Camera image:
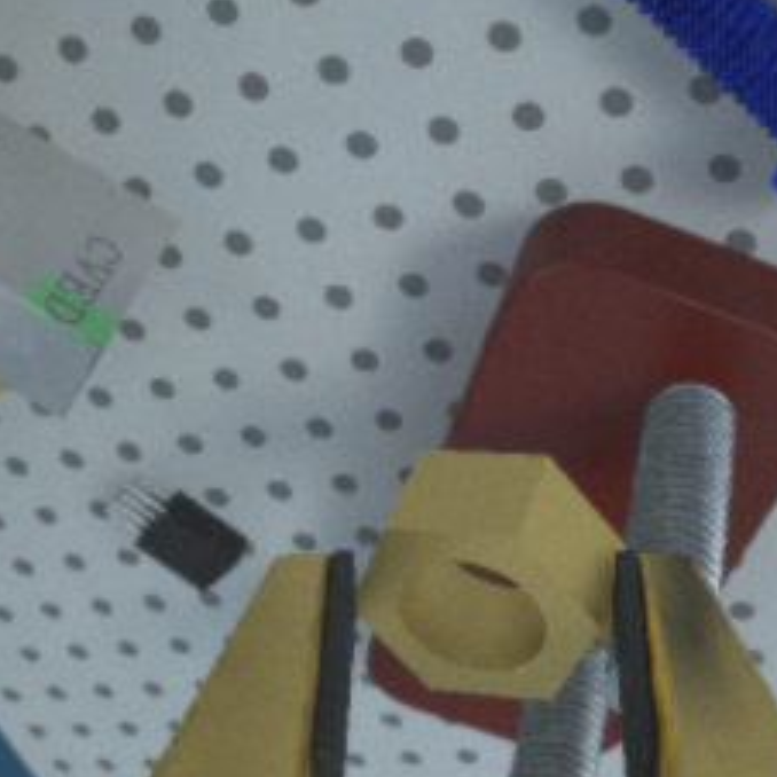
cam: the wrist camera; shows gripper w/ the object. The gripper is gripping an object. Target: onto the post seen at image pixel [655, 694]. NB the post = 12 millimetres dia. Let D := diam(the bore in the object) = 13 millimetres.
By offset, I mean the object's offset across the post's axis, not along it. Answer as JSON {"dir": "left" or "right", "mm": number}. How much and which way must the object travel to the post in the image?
{"dir": "right", "mm": 17}
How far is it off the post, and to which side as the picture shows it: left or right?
17 mm to the left
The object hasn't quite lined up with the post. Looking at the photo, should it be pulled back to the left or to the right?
It should be pulled back to the right.
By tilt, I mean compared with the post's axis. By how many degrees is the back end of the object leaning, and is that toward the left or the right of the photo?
5°, toward the left.
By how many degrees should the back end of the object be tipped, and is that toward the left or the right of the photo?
5°, toward the right.
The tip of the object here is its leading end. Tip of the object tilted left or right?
Right
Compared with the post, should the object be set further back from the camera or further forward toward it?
Further back
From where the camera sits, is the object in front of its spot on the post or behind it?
in front
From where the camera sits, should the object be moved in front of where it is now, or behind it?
behind
